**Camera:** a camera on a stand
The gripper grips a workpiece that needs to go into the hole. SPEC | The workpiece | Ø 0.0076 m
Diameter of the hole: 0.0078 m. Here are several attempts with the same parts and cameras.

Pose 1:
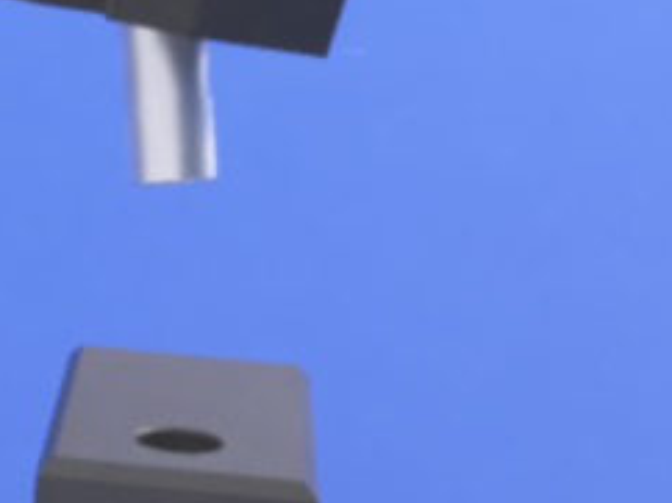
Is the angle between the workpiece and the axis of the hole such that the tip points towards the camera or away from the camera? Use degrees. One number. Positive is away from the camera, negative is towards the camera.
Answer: -12
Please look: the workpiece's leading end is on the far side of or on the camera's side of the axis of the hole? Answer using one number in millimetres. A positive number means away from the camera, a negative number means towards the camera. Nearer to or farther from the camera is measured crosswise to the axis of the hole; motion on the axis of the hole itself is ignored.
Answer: -2.9
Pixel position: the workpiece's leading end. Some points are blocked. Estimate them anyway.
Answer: (173,181)

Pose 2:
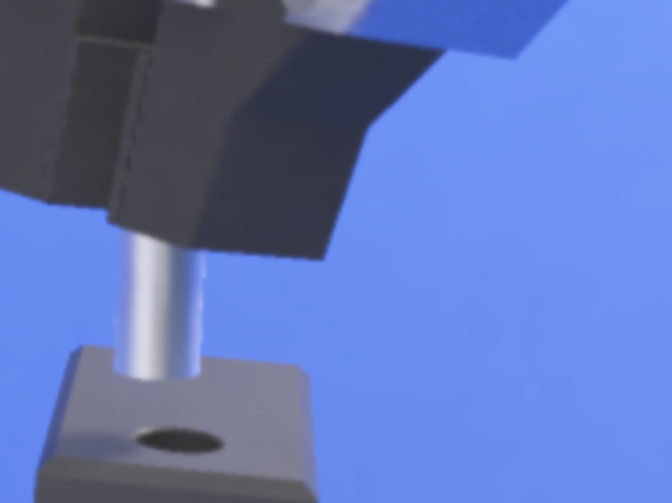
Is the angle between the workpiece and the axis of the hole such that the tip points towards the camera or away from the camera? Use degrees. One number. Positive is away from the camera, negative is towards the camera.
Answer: -2
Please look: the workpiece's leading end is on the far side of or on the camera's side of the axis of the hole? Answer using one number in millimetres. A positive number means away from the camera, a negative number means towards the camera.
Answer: 0.6
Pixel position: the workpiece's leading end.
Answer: (156,370)

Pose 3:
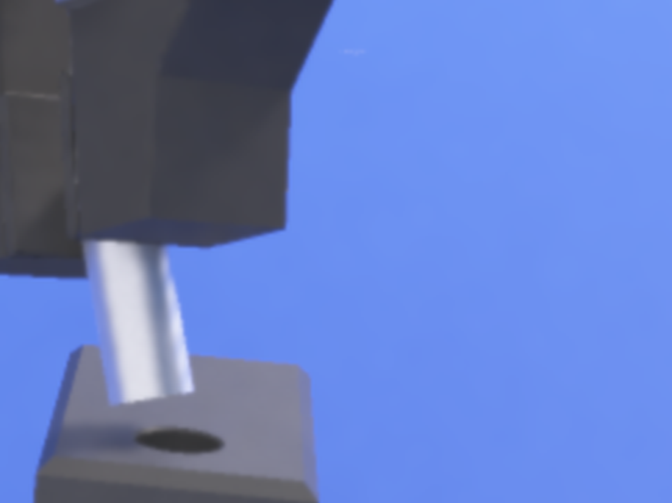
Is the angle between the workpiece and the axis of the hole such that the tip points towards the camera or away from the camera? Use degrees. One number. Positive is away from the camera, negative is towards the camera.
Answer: -16
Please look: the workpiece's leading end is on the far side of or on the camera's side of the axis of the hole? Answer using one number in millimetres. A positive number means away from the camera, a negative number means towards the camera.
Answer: 1.6
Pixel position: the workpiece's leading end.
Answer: (151,398)

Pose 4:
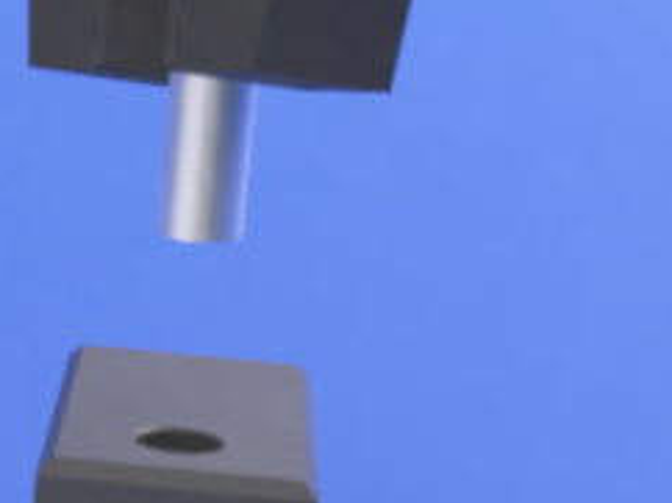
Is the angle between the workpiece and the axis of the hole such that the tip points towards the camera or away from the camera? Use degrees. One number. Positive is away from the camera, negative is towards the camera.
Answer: 0
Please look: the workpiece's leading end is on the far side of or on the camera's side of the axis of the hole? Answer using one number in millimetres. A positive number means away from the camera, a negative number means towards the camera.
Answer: 0.1
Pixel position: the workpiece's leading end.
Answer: (198,233)

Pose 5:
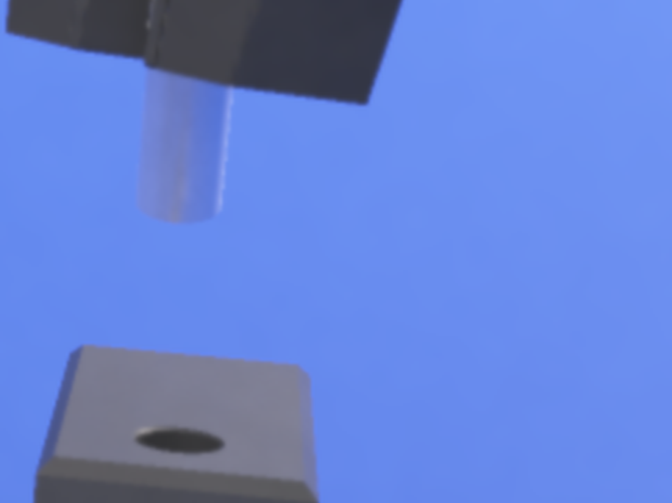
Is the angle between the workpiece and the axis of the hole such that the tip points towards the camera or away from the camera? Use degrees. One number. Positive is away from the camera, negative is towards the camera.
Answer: 16
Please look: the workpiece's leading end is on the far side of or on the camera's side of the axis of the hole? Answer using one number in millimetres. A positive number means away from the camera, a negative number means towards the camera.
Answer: 2.9
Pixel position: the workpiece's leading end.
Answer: (178,203)

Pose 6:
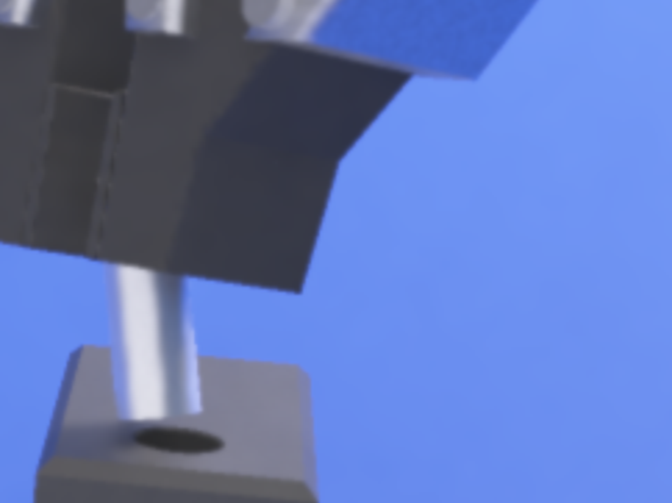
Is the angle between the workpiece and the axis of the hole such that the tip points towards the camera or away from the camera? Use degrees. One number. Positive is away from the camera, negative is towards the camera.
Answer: -11
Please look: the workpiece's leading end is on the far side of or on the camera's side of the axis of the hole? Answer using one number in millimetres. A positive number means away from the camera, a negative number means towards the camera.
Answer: 1.9
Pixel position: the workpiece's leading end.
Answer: (158,414)

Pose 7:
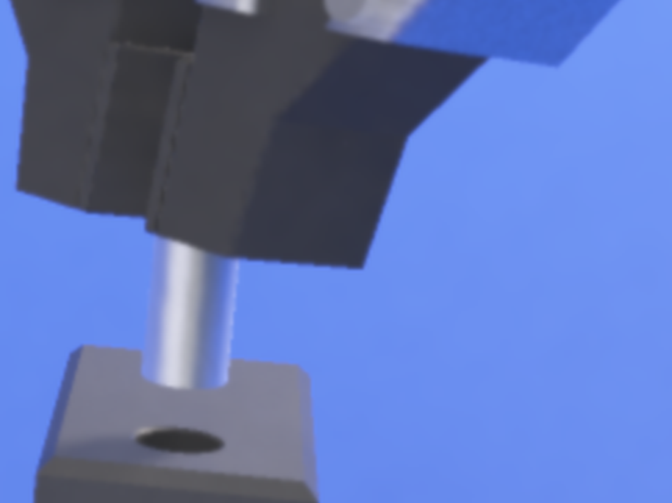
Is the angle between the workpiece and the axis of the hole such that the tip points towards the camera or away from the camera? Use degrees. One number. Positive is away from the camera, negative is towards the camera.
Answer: 0
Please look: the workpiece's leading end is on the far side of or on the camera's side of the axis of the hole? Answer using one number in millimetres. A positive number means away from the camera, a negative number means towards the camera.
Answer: 0.0
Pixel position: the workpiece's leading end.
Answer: (184,377)

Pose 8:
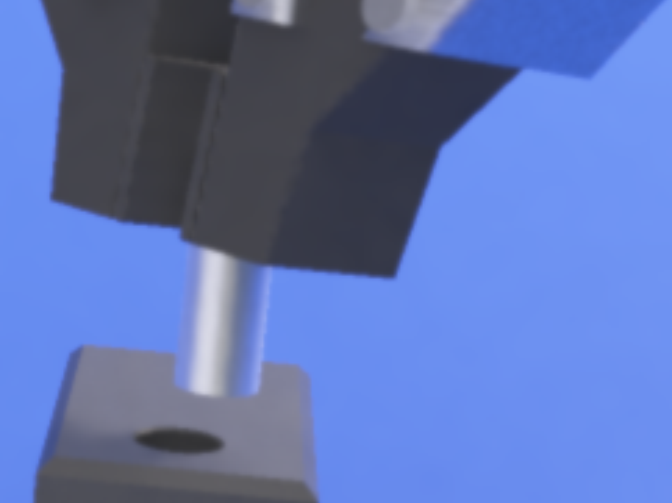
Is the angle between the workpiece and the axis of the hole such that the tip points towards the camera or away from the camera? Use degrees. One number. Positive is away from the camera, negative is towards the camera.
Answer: -1
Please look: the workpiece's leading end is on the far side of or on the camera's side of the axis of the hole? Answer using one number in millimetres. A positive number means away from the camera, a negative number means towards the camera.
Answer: 3.2
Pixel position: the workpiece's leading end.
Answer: (216,385)
